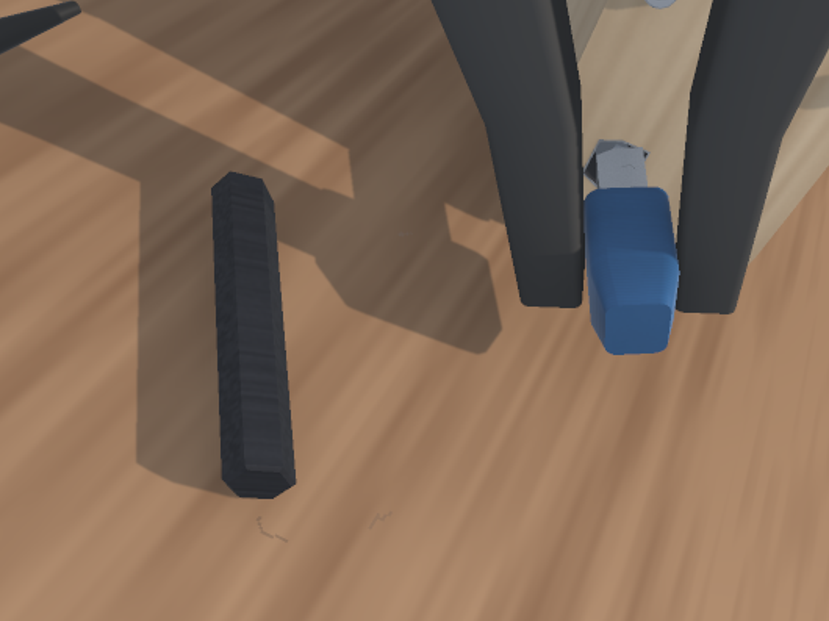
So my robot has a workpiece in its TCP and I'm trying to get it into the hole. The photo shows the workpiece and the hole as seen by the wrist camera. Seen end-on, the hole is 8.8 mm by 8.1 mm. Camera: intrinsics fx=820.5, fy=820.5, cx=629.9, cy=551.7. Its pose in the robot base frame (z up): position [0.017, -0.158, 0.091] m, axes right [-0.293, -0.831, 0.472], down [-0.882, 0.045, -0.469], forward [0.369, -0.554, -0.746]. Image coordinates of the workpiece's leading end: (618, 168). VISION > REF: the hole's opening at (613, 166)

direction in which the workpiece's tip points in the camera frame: [-0.09, -0.91, 0.41]
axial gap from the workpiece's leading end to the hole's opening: 2.4 mm
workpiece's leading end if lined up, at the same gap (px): (615, 175)
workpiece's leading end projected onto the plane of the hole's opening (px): (617, 158)
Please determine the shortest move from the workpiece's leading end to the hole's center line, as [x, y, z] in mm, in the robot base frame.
[0.0, -0.1, -1.4]
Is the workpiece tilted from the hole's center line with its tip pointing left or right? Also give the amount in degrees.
1.7 degrees right
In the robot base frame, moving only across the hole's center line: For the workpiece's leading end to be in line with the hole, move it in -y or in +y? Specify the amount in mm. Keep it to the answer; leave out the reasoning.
0.1 mm -y
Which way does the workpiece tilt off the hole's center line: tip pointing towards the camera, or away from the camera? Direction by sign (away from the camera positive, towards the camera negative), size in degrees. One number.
-4.3
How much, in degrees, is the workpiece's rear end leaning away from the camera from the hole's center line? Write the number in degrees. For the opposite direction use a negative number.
4.3
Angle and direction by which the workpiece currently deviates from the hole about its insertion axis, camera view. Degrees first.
26.6° counterclockwise
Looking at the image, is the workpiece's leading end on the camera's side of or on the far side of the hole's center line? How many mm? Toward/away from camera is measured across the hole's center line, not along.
1.2 mm to the camera's side
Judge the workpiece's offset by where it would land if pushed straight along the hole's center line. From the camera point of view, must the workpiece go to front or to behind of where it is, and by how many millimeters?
To behind, 1.2 mm
